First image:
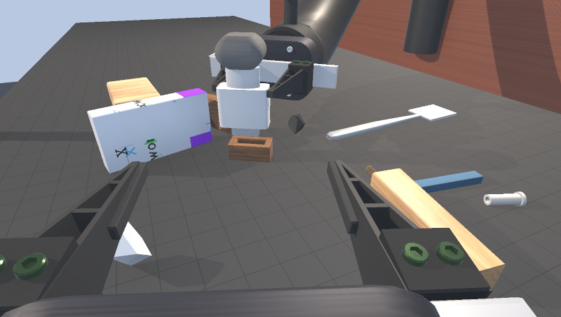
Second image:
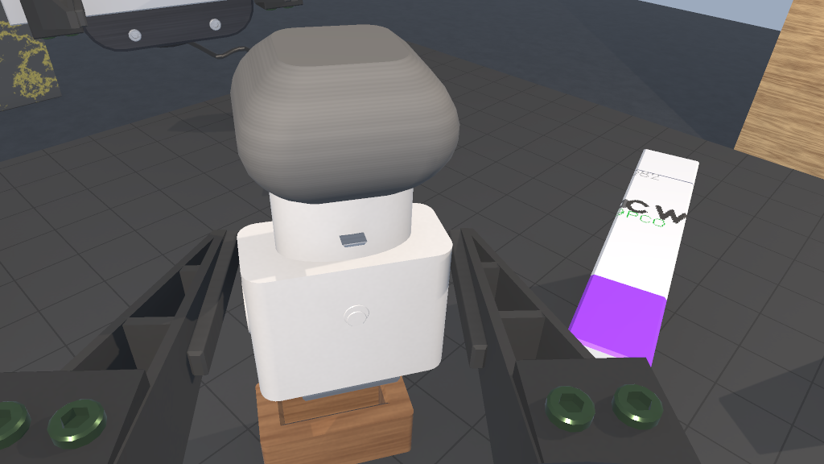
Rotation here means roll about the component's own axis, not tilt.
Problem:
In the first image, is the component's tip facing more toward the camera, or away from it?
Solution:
away

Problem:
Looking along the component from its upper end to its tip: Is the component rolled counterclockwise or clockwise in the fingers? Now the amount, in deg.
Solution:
13.0 deg counterclockwise

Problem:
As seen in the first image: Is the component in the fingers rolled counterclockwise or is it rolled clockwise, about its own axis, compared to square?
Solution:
counterclockwise
